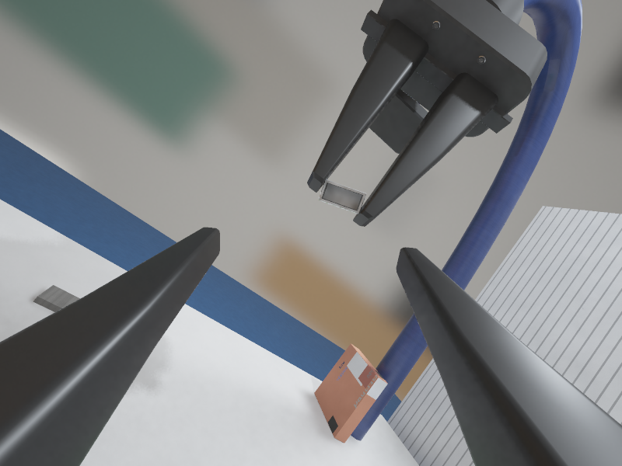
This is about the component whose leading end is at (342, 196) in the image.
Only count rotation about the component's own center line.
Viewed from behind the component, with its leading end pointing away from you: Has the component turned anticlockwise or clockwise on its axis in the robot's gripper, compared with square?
Clockwise
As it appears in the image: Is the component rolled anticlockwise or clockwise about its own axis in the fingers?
Anticlockwise
